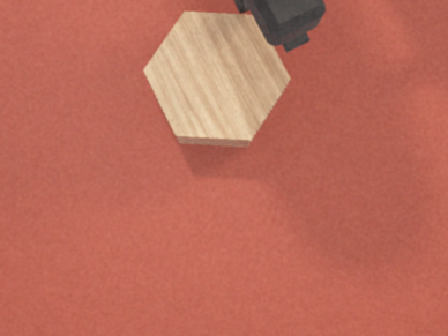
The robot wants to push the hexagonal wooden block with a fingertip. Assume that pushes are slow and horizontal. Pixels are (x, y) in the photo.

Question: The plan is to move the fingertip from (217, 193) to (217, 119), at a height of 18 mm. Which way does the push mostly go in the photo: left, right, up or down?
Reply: up

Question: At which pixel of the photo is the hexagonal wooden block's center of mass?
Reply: (216, 81)

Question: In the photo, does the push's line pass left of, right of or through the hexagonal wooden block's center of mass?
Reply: Through it

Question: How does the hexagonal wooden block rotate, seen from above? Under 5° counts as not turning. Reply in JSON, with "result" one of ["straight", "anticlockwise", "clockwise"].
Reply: {"result": "straight"}
